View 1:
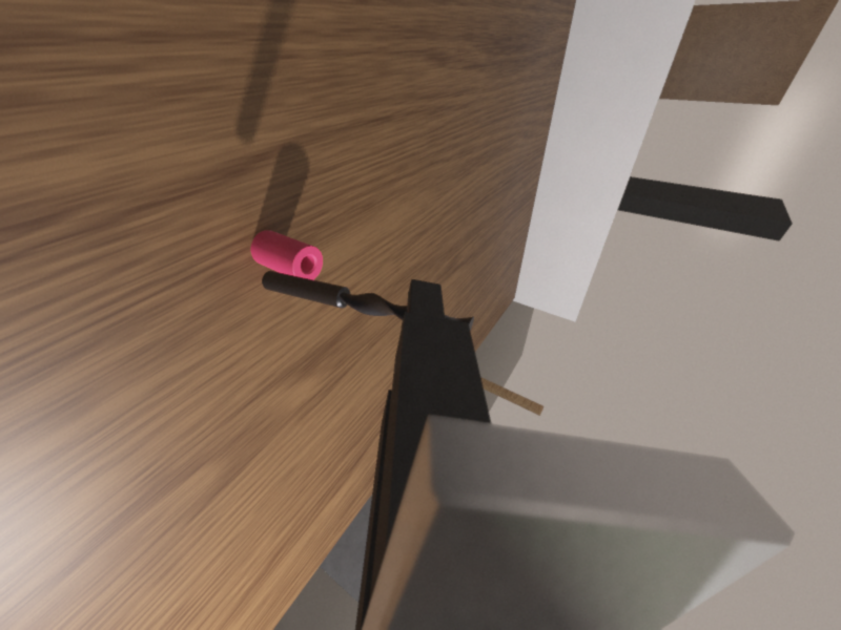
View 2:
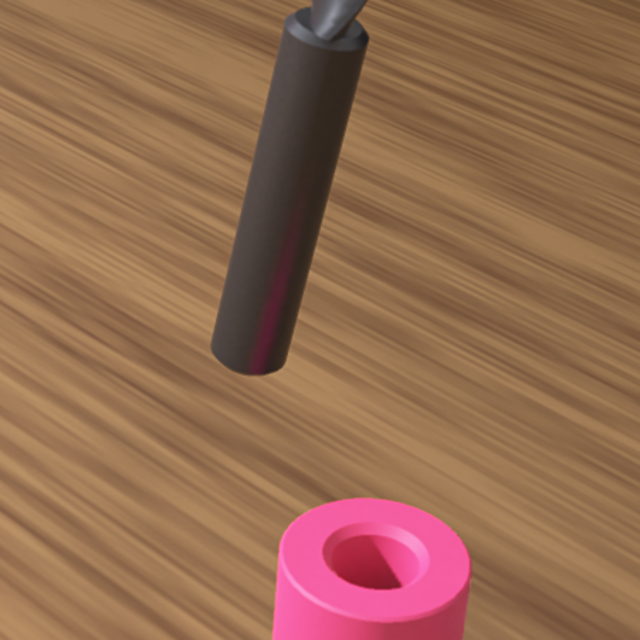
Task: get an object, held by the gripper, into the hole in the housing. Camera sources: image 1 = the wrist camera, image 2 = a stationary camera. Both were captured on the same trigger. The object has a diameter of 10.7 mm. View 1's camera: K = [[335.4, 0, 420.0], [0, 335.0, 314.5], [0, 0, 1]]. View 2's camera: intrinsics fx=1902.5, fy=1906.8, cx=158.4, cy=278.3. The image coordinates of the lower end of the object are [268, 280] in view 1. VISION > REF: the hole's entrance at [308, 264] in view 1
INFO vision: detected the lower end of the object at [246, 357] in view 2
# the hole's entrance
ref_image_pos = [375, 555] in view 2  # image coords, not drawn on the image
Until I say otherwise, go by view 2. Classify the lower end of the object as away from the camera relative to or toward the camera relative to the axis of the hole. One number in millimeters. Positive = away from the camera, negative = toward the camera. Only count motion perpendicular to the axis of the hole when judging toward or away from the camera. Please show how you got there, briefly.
View 2: leading end at [246, 357], hole at [375, 555]
View 1: leading end at [268, 280], hole at [308, 264]
Let g be the gap along the axis, d the offset away from view 2's camera, and s the offset to the right in view 2
s ≈ -18.9 mm
In view 2 it looks 24.5 mm out along the axis: 0.78 g + 0.62 d + 0.03 s = 24.5
In view 1 it looks -16.1 mm out along the axis: 0.7 g - 0.71 d + 0.07 s = -16.1
Solving: g = 8.7 mm, d = 29.4 mm
Answer: +29.4

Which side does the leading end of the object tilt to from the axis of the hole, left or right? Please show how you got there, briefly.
Leading end at [246, 357]
50 mm back along its center line: [326, 32]
If it were straight, that would be at [267, 18]
The difference has a component of 60.6 px right
At about 8.1 px/mm, that's 60.6 / 8.1 = 7.5 mm
Its tail end leans asin(7.5 / 50) = 9° that way, so its leading end points left
Answer: left

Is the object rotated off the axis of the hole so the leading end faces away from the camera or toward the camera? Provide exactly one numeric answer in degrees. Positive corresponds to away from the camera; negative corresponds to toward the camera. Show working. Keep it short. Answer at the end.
If it were straight, the object would be seen about 57° from end-on
It's seen about 55° from end-on
Its tail end leans 57 - 55 = 2° toward the camera, so its leading end points away from the camera
Answer: +2
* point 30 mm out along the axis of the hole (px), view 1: [343, 278]
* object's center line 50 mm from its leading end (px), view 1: [343, 297]
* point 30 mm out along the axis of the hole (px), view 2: [397, 354]
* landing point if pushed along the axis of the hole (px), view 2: [243, 410]
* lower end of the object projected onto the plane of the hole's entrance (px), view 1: [258, 275]
